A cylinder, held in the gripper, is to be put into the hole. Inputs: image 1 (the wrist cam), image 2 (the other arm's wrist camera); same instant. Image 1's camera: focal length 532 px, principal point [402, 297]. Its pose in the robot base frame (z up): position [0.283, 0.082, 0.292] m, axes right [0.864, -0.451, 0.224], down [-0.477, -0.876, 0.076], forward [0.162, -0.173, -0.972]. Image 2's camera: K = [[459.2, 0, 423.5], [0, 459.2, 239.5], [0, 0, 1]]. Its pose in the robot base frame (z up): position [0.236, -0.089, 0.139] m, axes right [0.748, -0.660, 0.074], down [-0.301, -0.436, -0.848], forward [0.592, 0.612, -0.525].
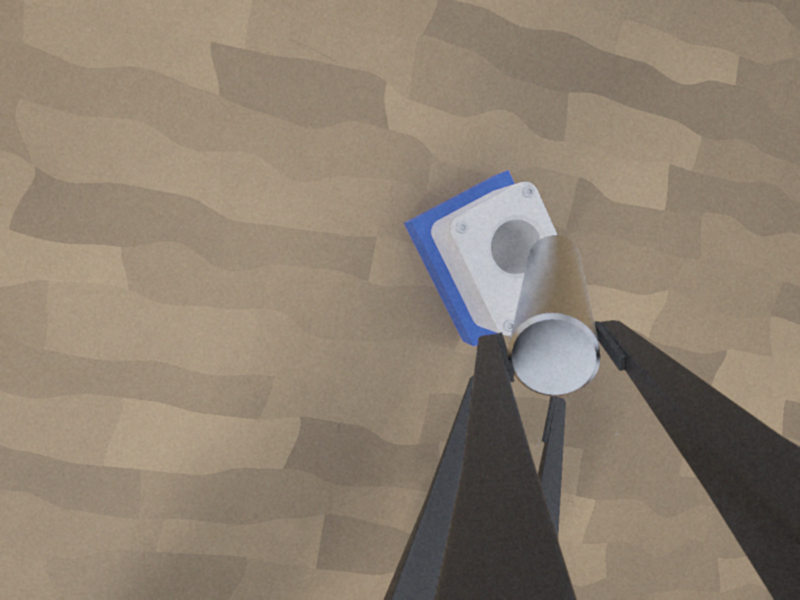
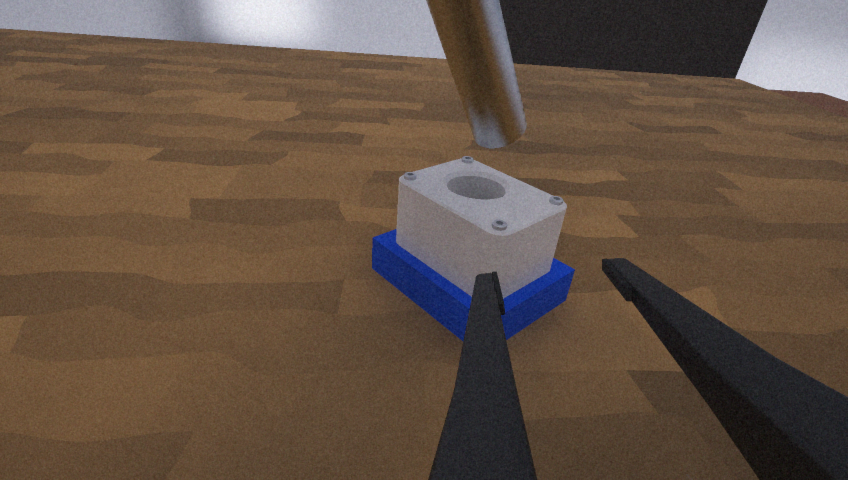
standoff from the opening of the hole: 26.6 mm
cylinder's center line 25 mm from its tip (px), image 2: [485, 80]
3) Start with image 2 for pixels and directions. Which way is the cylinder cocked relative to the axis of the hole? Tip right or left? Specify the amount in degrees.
20° right
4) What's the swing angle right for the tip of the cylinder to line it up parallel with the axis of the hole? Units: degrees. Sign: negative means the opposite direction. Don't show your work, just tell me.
-20
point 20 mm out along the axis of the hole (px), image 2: [482, 141]
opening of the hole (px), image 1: [518, 246]
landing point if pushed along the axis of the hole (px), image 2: [490, 189]
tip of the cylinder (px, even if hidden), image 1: [553, 259]
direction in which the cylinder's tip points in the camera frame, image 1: [0.26, -0.28, 0.92]
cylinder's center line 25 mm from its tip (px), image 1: [553, 273]
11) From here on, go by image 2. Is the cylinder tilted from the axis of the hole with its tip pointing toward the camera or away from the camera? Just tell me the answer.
away
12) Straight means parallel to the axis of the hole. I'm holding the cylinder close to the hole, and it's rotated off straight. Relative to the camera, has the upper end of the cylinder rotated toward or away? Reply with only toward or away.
toward
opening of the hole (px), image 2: [476, 183]
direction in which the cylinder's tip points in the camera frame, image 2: [0.34, 0.59, 0.74]
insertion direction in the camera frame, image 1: [-0.22, -0.08, 0.97]
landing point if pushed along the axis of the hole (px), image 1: [526, 259]
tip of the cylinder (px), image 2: [500, 131]
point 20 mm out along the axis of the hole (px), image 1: [537, 246]
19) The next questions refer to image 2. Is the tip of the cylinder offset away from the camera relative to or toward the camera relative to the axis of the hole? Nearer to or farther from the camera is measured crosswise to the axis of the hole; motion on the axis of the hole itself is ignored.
toward
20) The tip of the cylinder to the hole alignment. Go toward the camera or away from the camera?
away
